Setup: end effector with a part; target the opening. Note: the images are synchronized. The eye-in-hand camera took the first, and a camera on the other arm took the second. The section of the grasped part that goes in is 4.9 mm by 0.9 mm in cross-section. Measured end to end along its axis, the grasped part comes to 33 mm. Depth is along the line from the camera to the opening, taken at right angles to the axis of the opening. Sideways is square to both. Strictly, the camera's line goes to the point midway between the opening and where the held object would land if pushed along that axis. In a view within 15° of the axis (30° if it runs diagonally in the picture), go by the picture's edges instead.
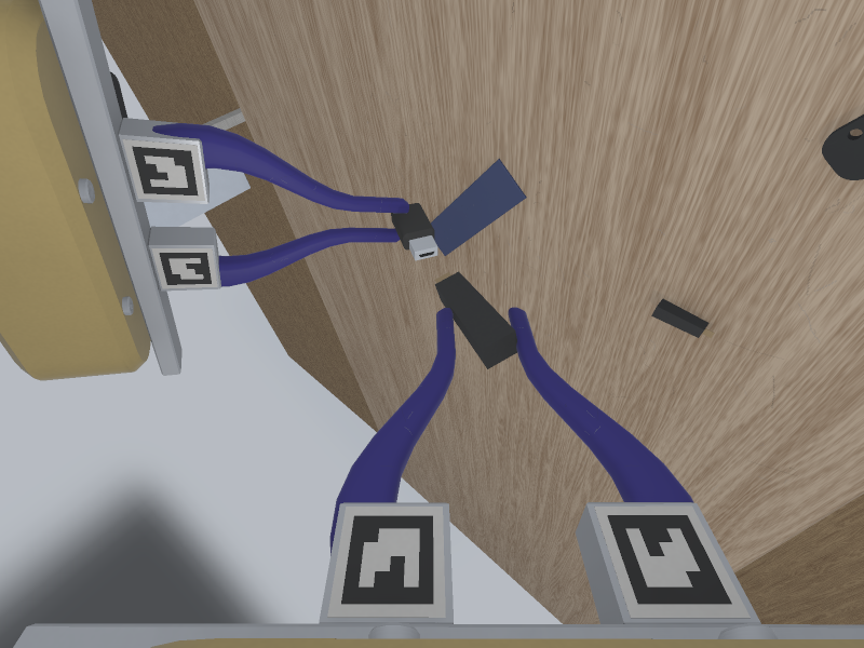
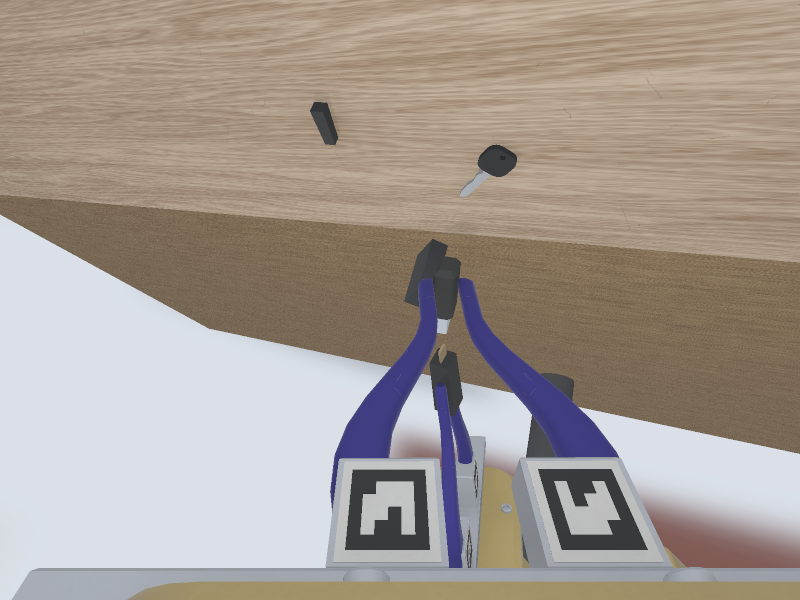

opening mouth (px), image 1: (426, 254)
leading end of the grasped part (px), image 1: (442, 276)
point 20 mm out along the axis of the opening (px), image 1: (449, 299)
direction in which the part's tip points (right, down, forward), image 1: [-0.40, -0.61, 0.68]
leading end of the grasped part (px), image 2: (441, 348)
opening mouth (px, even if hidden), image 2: (442, 326)
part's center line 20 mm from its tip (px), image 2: (446, 383)
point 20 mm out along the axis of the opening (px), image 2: (439, 368)
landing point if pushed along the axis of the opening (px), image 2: (443, 324)
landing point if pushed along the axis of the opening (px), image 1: (430, 253)
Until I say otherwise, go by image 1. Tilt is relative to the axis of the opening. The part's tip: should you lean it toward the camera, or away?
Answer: toward
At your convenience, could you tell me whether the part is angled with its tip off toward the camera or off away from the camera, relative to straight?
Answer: Away
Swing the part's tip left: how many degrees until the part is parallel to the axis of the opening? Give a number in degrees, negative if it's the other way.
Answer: -8.0
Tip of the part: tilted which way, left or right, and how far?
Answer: 8.0° to the left
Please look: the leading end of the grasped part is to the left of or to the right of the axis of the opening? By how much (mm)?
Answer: 1.1 mm right
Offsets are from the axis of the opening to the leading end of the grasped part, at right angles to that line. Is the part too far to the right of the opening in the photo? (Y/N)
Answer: Y
